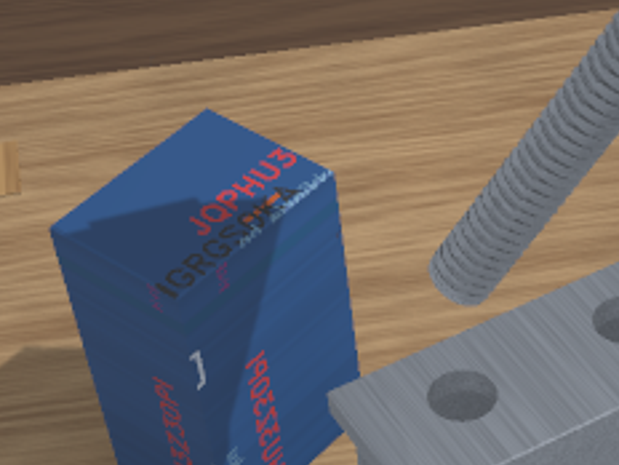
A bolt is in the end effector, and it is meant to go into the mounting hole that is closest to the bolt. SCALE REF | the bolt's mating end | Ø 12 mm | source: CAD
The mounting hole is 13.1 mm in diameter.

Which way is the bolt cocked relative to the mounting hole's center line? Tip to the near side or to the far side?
Far side
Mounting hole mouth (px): (462, 395)
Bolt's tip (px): (456, 280)
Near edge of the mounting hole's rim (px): (464, 421)
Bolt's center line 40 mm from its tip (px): (580, 121)
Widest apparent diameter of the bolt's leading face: 67 px
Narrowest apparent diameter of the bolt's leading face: 42 px
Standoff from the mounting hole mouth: 28.7 mm
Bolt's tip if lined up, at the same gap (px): (455, 279)
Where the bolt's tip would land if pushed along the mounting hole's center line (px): (463, 396)
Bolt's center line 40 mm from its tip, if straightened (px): (445, 87)
